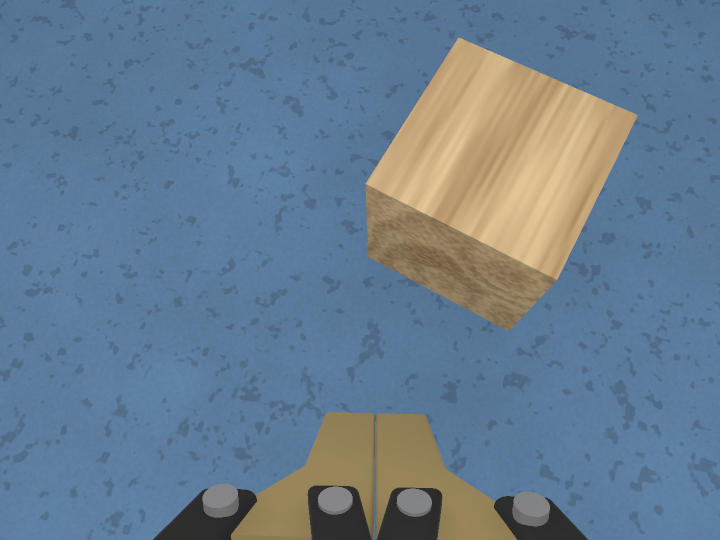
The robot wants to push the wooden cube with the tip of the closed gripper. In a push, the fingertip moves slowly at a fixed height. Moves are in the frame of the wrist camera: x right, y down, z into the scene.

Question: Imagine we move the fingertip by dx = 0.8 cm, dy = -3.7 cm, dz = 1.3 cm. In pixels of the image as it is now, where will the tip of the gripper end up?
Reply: [413, 238]

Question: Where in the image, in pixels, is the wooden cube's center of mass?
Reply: [485, 194]

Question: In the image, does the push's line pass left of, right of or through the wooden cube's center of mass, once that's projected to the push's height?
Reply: Left of it

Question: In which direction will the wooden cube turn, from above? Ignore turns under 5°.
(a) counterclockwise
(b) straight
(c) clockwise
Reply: c
